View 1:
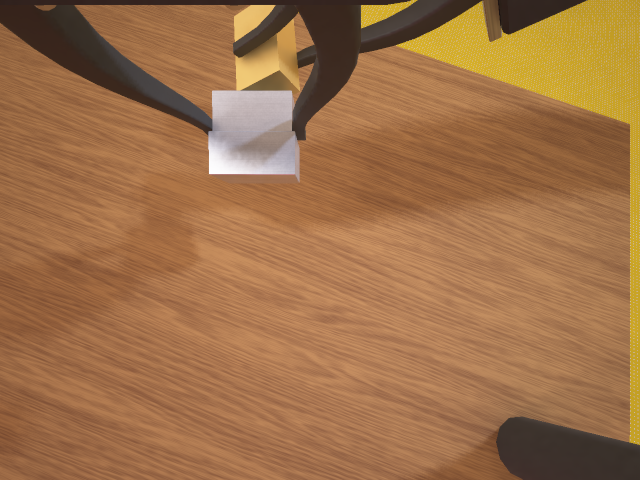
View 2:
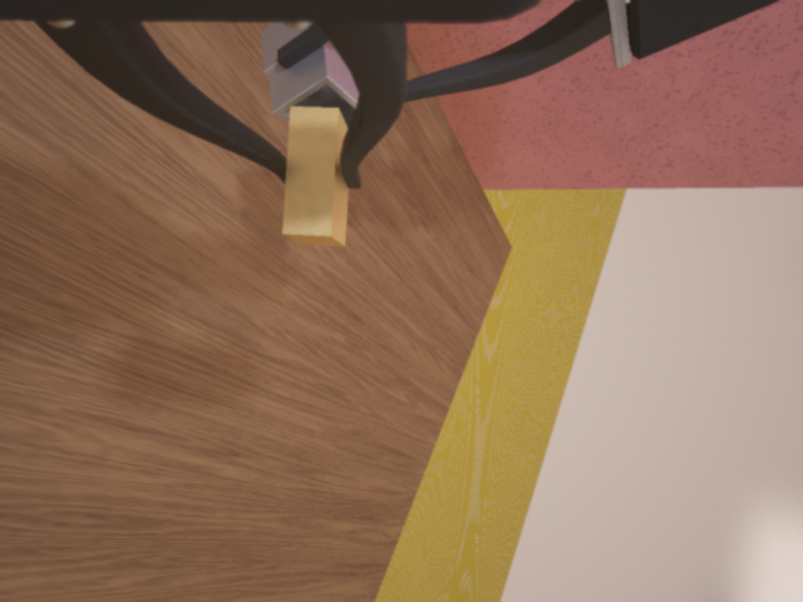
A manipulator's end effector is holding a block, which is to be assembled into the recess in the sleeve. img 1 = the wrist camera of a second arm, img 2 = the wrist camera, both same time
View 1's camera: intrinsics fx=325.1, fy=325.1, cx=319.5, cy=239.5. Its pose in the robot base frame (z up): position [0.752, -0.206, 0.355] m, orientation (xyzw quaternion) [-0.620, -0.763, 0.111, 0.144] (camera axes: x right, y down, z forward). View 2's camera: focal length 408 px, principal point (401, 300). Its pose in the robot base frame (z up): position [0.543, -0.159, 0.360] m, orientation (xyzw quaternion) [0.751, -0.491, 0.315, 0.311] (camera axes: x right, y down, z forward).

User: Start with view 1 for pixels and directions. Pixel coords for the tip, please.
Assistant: (268, 91)
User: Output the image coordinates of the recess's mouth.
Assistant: (257, 101)
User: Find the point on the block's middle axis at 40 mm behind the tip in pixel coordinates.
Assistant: (264, 28)
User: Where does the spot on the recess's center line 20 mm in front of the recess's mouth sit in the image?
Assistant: (257, 61)
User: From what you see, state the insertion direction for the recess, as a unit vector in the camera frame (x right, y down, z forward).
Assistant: [0.00, 1.00, 0.05]
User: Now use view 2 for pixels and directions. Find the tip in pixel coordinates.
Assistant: (323, 123)
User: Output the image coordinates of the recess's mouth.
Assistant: (331, 120)
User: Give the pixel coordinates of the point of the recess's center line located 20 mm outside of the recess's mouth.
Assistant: (335, 162)
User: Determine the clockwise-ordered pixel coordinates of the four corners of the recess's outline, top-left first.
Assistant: (288, 113), (326, 89), (370, 126), (335, 145)
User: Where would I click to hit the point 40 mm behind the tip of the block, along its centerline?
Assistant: (317, 221)
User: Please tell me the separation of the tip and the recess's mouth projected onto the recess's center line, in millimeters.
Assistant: 4.8 mm
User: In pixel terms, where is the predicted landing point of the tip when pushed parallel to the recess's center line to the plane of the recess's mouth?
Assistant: (322, 112)
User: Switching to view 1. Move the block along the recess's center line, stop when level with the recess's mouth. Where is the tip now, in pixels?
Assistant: (268, 101)
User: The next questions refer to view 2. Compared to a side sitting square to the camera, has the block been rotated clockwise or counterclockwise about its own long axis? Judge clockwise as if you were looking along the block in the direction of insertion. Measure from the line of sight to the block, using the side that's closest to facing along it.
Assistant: Counterclockwise
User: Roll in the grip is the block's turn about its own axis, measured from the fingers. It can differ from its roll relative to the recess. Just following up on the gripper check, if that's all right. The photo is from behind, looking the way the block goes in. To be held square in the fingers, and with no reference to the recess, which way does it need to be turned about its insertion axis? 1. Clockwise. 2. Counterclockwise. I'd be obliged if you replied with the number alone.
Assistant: 1
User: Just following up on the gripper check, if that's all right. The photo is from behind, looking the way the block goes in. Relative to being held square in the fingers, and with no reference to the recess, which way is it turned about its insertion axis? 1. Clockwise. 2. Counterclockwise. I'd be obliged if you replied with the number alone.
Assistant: 2
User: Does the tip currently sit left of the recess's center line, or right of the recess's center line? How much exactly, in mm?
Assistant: Left, 3.3 mm
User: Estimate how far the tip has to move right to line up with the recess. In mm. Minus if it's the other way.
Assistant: 3.3
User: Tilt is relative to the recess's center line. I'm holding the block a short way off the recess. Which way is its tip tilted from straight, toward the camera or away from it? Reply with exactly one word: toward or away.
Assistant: toward
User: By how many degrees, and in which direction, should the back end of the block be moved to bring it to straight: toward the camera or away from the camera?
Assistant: 14°, toward the camera
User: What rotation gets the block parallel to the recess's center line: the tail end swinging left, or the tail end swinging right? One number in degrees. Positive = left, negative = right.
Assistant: -9
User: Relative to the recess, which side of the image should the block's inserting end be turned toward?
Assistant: Left
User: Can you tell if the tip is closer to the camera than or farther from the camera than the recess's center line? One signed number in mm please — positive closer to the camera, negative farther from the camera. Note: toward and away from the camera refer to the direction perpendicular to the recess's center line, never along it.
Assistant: 4.7
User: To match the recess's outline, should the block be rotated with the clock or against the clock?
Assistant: against
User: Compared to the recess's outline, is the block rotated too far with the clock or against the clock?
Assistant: with
